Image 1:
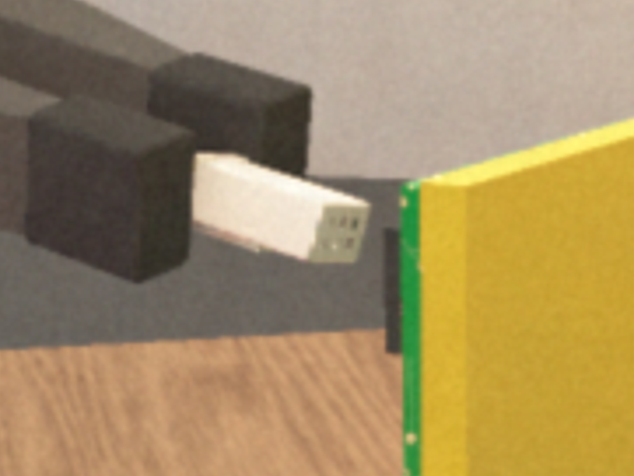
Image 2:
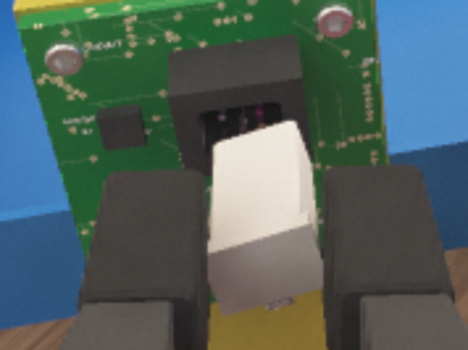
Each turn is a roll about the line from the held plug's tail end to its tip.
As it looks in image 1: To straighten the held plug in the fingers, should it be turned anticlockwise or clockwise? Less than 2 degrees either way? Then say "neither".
anticlockwise
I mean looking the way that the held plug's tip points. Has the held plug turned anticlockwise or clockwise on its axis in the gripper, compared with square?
anticlockwise
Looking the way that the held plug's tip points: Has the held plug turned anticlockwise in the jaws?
yes
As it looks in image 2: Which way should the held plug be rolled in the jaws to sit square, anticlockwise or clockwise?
clockwise
